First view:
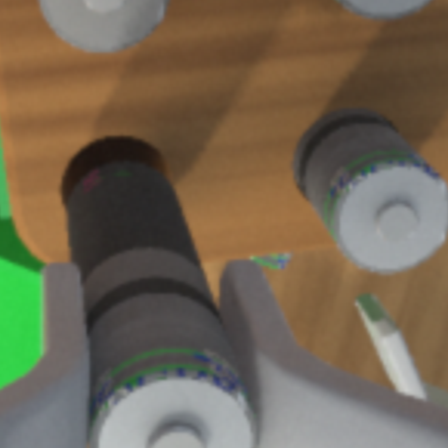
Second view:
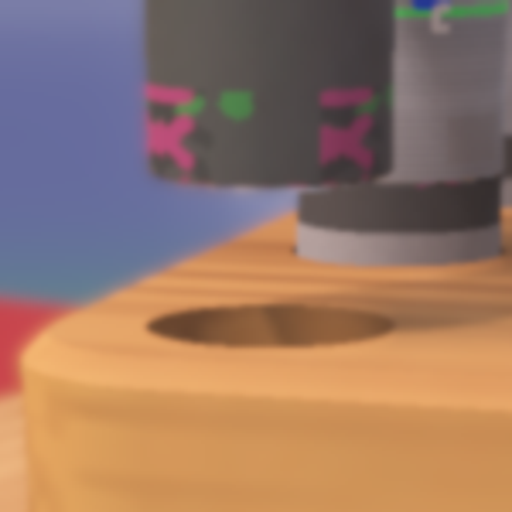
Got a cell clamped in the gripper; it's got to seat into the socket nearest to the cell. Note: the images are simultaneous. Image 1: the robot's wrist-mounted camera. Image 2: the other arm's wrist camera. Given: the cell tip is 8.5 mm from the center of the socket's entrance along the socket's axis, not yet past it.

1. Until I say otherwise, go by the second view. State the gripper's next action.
It's lined up and straight, so guide it straight in.
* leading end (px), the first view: [123, 214]
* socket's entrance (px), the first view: [117, 188]
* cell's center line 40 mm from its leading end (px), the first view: [161, 382]
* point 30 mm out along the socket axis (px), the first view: [140, 291]
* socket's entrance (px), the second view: [271, 325]
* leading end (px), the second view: [270, 176]
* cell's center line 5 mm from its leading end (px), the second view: [269, 86]
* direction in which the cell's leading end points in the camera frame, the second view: [0.00, 0.92, 0.39]
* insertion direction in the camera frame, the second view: [0.00, 0.92, 0.39]
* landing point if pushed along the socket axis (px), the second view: [271, 325]
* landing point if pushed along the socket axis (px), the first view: [117, 188]
